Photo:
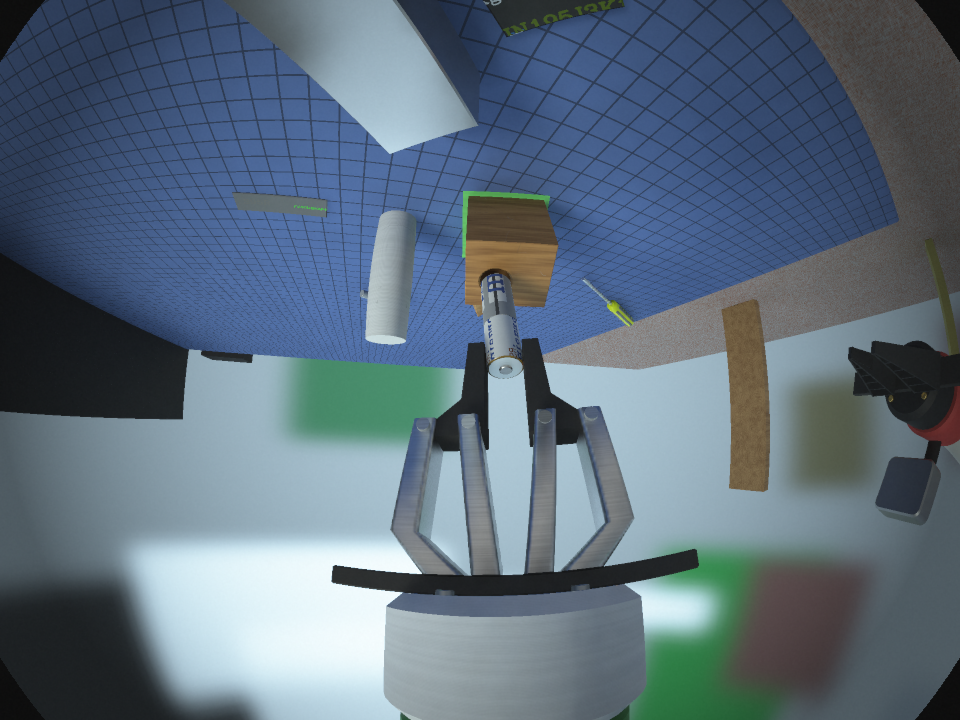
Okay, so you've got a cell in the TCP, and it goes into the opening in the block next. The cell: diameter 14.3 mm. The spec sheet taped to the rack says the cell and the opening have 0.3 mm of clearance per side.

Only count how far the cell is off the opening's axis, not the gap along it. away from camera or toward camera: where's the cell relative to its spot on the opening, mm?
toward camera, 1.0 mm
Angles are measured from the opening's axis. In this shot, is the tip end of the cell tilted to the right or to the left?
It's tilted to the left.
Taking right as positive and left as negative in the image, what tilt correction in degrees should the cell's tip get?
3°
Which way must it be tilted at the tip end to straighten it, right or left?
right
